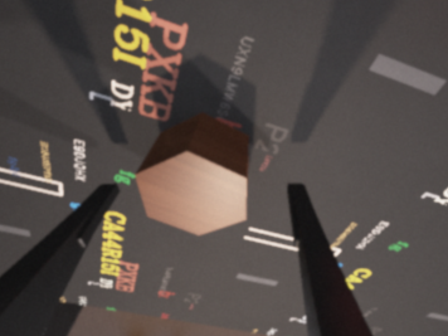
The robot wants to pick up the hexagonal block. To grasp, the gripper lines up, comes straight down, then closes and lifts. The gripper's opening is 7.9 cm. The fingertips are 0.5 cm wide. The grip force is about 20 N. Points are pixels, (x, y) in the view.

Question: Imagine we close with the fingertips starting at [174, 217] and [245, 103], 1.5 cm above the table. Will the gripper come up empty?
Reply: No.
